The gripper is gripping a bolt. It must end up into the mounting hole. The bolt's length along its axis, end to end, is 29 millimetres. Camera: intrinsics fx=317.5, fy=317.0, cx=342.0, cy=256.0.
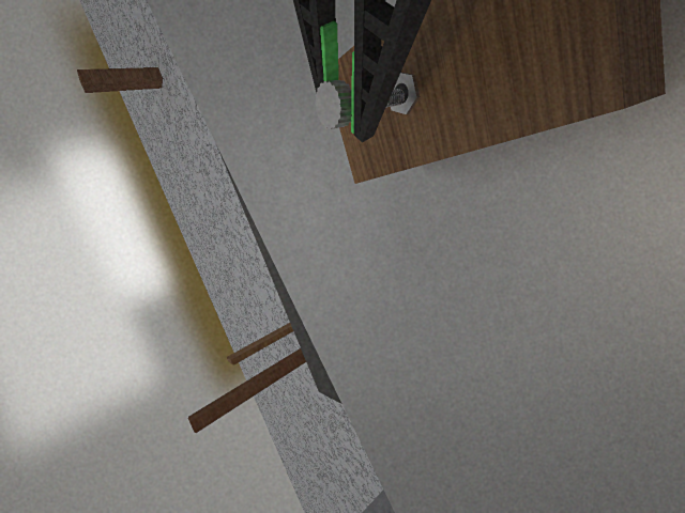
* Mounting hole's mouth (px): (401, 93)
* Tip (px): (399, 97)
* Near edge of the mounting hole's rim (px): (408, 92)
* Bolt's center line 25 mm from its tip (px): (338, 104)
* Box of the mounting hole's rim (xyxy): [393, 83, 408, 104]
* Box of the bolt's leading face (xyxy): [393, 88, 404, 105]
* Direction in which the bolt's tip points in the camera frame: [0.78, -0.35, 0.52]
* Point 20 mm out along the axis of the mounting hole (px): (356, 98)
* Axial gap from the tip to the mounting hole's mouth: 4 mm
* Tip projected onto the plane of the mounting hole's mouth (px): (406, 96)
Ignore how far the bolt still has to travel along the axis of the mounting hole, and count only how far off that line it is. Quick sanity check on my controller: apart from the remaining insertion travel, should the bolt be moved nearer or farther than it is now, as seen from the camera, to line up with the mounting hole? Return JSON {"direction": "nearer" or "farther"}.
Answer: {"direction": "farther"}
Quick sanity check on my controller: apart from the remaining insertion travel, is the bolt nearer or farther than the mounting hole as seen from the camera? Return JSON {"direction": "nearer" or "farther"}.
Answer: {"direction": "nearer"}
